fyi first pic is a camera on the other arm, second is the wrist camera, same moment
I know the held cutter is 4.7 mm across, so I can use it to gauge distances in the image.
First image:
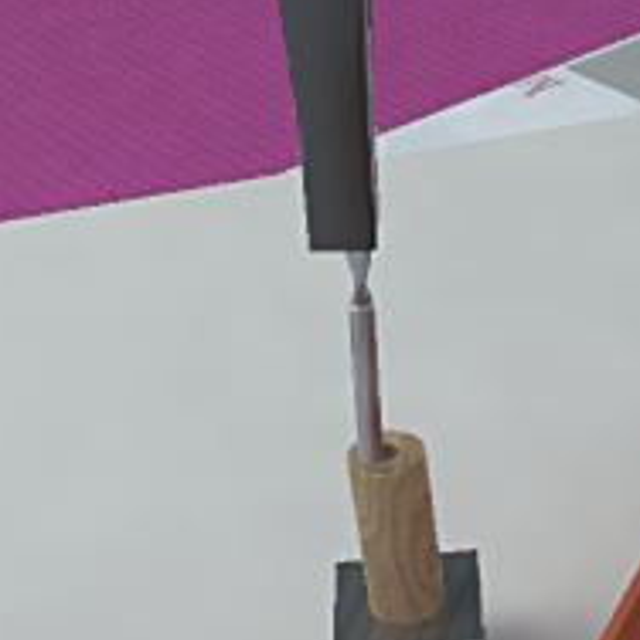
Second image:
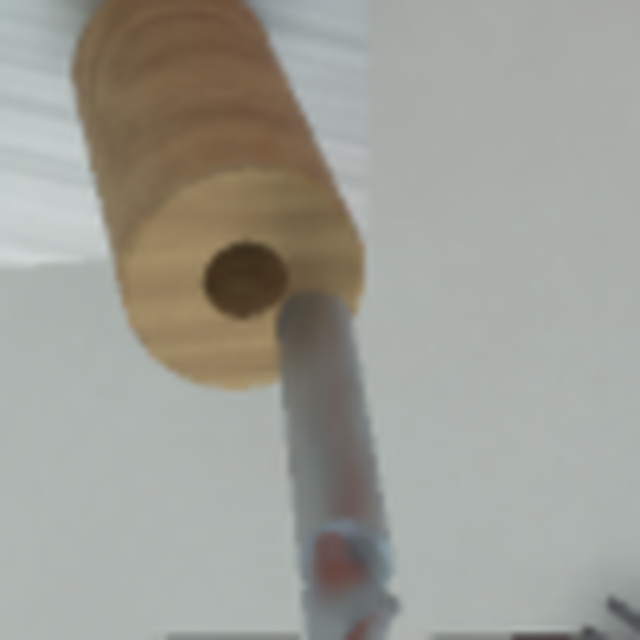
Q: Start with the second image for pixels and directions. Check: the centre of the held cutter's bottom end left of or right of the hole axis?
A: Right
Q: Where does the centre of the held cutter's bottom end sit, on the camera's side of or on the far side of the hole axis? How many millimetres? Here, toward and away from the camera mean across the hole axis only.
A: Far side, 3.6 mm
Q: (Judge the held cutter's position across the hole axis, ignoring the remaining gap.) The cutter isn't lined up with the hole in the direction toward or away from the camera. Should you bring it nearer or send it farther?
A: Nearer
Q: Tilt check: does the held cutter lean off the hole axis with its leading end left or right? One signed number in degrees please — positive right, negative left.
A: 5
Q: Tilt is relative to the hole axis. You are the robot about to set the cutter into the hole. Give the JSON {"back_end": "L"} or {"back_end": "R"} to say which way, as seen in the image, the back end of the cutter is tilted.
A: {"back_end": "L"}
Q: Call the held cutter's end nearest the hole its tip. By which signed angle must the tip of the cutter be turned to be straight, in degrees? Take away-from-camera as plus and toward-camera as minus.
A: -6°
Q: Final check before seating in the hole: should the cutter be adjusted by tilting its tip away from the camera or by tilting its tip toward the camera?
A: It should be adjusted by tilting its tip 6° toward the camera.
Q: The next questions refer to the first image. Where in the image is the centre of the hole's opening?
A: (385, 452)
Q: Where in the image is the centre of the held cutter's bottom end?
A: (371, 459)
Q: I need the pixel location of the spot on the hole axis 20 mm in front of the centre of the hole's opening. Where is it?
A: (372, 362)
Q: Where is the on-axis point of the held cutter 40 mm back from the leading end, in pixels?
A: (358, 258)
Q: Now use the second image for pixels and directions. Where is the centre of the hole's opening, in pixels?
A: (244, 280)
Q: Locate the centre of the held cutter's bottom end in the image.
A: (313, 323)
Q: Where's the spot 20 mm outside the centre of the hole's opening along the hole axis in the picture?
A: (299, 437)
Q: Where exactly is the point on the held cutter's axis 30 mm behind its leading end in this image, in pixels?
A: (344, 553)
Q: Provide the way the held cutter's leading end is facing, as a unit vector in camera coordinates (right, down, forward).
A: [-0.01, -0.24, 0.97]
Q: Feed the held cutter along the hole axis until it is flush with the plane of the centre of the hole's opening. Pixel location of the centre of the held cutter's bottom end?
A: (310, 313)
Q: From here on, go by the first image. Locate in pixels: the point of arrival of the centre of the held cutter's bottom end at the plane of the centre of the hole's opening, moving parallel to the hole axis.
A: (372, 465)
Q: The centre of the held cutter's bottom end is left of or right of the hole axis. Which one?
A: Left
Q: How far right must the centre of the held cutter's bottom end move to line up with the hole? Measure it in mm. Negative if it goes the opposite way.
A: 2.8
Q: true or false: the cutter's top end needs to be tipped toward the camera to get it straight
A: true
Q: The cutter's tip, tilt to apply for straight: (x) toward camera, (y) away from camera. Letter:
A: y
